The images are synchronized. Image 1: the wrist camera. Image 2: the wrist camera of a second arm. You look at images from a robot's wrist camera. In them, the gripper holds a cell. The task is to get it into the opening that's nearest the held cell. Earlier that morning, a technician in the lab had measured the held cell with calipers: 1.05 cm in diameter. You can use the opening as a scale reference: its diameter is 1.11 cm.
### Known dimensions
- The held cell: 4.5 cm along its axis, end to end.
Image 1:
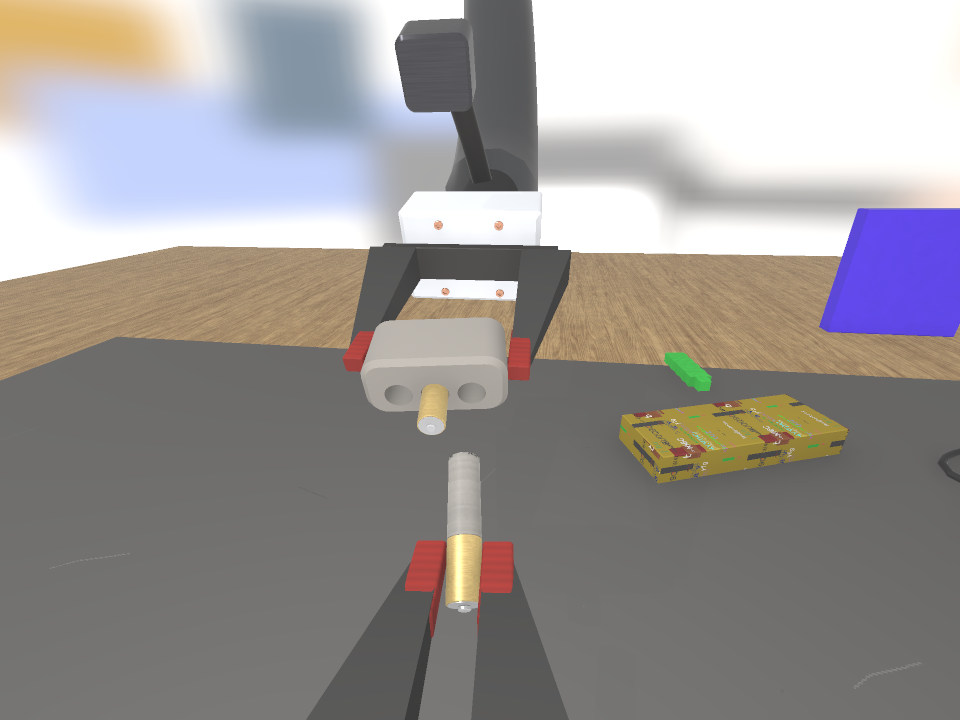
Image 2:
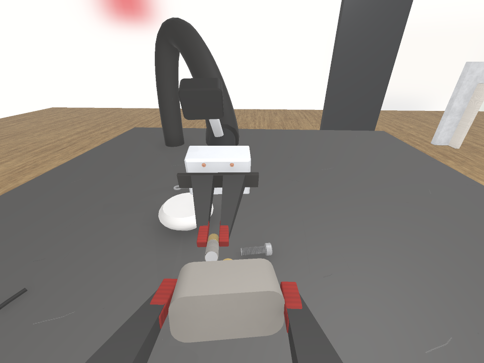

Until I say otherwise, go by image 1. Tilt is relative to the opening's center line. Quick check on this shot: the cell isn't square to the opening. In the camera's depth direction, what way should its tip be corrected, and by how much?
Away from the camera, 11°

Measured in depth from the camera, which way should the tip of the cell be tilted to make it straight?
Away from the camera

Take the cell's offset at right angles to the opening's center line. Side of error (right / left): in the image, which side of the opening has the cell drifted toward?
Left

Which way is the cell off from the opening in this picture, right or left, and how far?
Left, 2 mm

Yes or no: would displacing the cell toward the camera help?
Yes

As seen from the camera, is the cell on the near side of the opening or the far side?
far

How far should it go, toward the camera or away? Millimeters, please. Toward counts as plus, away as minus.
+3 mm

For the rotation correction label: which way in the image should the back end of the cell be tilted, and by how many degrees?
Left, 2°
